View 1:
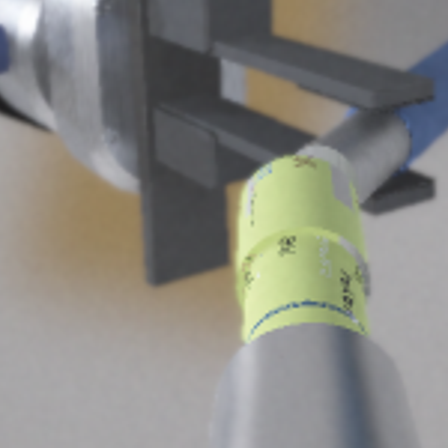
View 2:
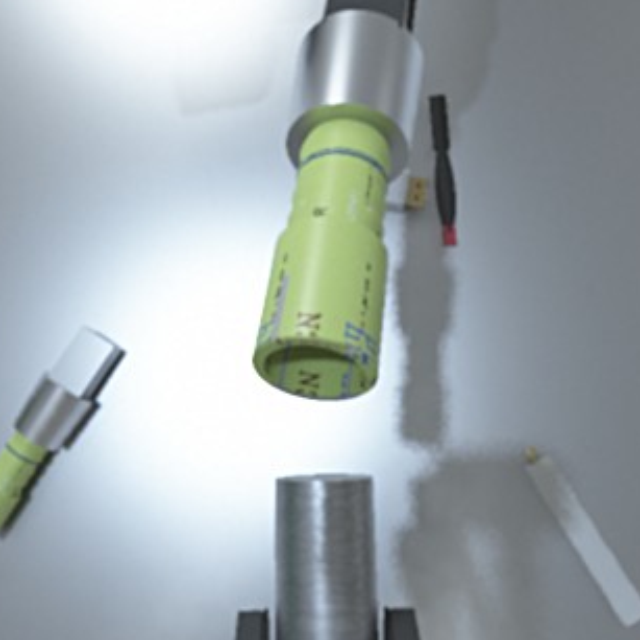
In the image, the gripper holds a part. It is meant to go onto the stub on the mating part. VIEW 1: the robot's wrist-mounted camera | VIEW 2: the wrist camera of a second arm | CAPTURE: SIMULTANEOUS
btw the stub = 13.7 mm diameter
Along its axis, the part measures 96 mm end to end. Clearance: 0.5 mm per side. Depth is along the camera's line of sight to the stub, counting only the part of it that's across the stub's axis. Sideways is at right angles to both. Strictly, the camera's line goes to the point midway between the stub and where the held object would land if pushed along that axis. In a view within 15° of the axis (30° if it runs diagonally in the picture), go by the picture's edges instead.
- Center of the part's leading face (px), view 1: [299, 208]
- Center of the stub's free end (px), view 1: [322, 183]
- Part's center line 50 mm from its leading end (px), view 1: [312, 427]
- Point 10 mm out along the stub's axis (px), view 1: [297, 203]
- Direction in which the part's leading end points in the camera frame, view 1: [0.00, -0.32, 0.95]
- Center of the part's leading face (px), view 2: [313, 372]
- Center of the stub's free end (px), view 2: [323, 476]
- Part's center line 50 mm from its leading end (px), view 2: [349, 135]
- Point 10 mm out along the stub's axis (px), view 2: [322, 402]
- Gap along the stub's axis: 0.0143 m
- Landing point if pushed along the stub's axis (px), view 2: [315, 475]
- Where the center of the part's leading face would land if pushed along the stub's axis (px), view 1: [334, 179]

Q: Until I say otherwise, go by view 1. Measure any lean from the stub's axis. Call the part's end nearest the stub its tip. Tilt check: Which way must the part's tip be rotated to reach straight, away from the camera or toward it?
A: The tip must be rotated 14° toward the camera.

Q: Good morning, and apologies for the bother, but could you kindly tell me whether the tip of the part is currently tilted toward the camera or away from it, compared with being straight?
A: Away

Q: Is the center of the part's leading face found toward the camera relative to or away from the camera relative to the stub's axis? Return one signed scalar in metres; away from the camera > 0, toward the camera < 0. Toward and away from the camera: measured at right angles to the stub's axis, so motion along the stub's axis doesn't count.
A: -0.0024

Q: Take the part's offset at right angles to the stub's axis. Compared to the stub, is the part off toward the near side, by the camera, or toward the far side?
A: Toward the near side, 2.4 mm.
